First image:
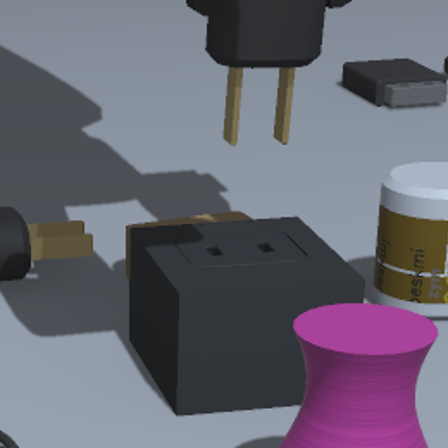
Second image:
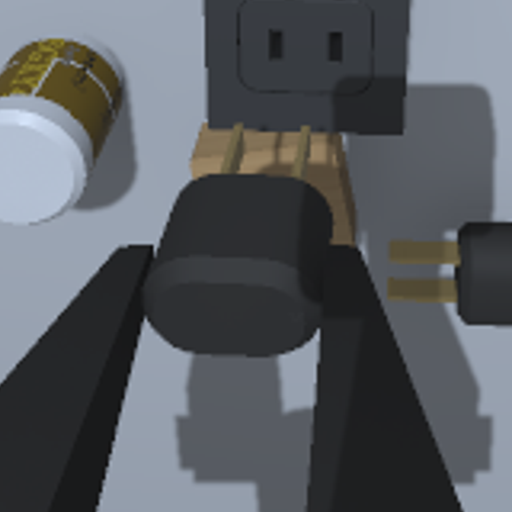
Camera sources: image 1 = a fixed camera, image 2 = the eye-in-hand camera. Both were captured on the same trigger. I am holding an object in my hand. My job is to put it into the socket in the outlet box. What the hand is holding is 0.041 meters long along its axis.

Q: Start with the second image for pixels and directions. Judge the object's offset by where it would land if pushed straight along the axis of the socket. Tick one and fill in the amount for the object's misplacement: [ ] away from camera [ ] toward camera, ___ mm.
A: Away from camera, 5 mm
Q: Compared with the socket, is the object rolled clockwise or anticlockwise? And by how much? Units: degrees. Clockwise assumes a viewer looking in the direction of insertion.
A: 2° anticlockwise
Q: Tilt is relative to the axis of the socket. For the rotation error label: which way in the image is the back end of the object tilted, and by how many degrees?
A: Left, 2°
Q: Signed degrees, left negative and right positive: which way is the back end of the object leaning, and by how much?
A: -2°
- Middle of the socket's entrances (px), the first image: (239, 248)
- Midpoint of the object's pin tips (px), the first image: (255, 142)
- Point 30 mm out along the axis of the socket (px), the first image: (244, 125)
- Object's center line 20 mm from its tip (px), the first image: (262, 56)
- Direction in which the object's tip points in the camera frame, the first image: [-0.03, 0.89, 0.46]
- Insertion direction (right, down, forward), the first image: [0.01, 0.89, 0.46]
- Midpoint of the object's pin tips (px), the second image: (273, 137)
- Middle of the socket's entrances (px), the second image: (305, 47)
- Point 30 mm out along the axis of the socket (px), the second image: (292, 137)
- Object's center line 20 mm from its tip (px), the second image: (254, 214)
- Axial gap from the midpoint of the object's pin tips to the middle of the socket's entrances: 25 mm
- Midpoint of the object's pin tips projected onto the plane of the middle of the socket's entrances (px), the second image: (286, 63)
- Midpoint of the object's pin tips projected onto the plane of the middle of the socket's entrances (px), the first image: (250, 242)
